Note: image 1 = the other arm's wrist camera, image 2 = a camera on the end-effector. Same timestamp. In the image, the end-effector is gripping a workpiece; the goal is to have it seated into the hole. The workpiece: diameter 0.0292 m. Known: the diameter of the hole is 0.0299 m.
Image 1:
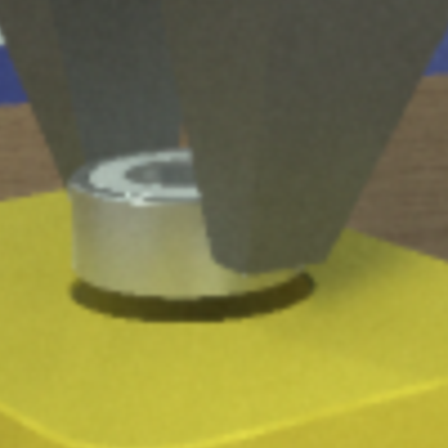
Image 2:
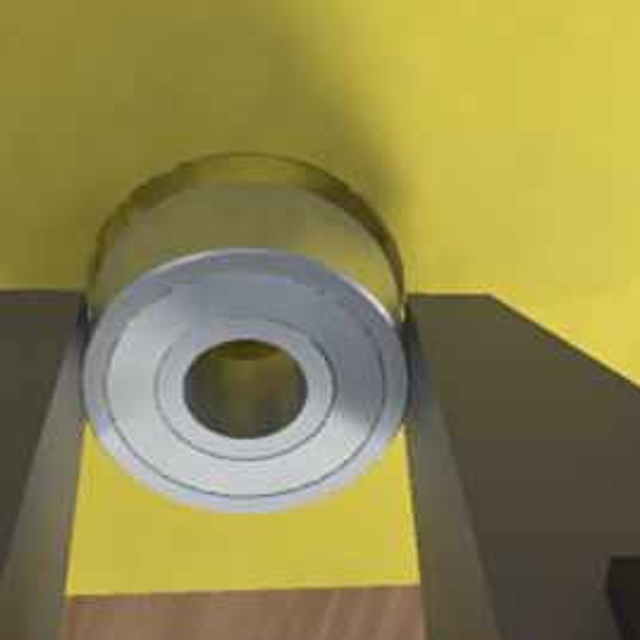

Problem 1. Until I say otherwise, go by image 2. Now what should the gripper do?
It's lined up and straight, so guide it straight in.
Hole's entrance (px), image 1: (191, 285)
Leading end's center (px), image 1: (189, 262)
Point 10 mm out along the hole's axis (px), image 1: (190, 208)
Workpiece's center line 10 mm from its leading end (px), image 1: (188, 185)
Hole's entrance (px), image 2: (244, 292)
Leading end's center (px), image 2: (245, 313)
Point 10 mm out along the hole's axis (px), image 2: (244, 355)
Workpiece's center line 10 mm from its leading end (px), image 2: (245, 379)
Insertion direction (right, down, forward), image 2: [0.02, -0.46, 0.89]
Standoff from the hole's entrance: 3.0 mm
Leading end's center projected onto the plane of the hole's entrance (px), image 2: (245, 295)
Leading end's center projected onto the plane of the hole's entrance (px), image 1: (189, 286)

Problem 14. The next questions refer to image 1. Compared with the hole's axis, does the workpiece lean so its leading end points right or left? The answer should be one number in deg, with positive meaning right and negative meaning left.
0
